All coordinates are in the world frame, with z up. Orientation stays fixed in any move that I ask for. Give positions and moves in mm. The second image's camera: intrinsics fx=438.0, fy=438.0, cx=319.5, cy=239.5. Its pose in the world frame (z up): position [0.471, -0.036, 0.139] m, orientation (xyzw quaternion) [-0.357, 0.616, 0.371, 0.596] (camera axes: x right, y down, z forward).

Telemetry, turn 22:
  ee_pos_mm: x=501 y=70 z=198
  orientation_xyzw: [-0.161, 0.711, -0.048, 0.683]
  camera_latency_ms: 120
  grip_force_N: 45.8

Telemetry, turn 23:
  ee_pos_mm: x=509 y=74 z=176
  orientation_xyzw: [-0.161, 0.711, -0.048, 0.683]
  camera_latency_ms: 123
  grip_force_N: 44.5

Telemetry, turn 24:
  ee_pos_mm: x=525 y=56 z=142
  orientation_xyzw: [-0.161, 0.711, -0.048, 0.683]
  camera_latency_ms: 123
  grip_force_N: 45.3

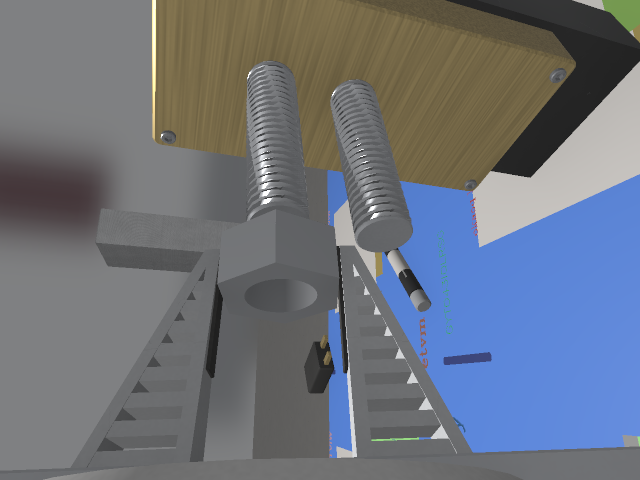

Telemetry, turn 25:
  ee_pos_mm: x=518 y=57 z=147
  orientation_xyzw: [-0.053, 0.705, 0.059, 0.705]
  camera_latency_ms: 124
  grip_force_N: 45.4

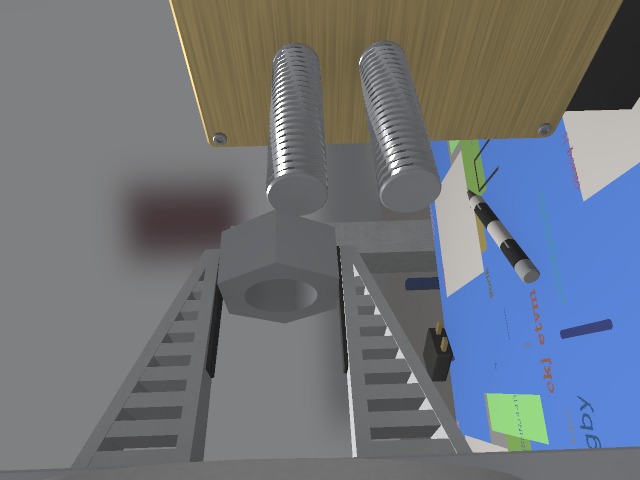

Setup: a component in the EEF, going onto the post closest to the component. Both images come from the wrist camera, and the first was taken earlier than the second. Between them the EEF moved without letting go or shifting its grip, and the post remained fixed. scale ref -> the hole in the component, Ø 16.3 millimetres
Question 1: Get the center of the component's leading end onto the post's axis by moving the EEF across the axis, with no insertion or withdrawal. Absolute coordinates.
x=519 y=52 z=143

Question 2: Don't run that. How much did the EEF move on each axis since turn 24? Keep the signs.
x=-7 y=1 z=5

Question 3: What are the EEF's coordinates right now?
x=518 y=57 z=147

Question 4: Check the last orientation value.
[-0.053, 0.705, 0.059, 0.705]
